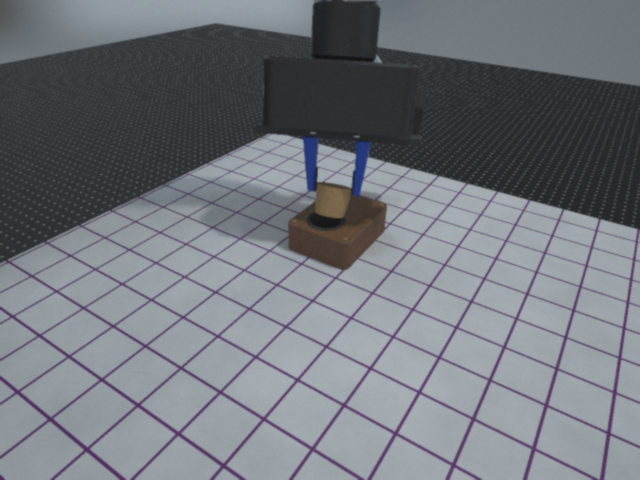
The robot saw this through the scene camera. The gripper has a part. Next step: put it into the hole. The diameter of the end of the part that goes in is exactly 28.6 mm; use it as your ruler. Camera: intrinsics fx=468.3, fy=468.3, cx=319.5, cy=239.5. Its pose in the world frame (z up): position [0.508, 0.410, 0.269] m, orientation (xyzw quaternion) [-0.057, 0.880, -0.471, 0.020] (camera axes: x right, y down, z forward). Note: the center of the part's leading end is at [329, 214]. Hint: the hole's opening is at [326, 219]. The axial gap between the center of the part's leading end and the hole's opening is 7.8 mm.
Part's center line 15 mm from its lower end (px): [332, 197]
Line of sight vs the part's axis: 79.4°
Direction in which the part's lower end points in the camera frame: [-0.17, 0.96, 0.24]
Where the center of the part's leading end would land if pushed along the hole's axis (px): [329, 221]

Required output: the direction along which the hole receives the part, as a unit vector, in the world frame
[0.00, 0.00, -1.00]

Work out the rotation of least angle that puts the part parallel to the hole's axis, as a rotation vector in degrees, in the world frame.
[-20, 7, 0]

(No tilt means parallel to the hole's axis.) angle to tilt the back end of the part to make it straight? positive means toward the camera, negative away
+19.8°

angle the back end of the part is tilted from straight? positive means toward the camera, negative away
-19.8°

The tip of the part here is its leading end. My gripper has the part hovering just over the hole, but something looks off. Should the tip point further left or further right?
Further right.

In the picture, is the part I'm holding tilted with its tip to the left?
Yes

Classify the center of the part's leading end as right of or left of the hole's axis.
Right

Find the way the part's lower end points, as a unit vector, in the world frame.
[0.11, 0.35, -0.93]

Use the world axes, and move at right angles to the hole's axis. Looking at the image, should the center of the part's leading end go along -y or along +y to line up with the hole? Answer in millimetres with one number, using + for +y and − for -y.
-4
